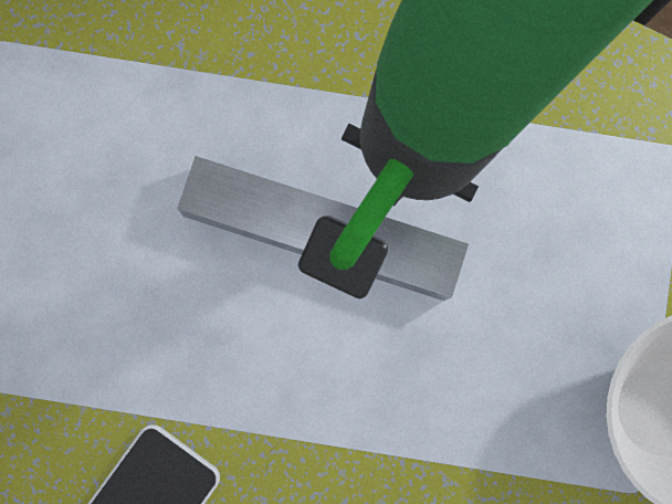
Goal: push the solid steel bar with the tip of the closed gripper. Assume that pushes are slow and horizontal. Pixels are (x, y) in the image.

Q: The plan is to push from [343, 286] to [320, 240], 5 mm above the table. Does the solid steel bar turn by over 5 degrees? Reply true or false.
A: false
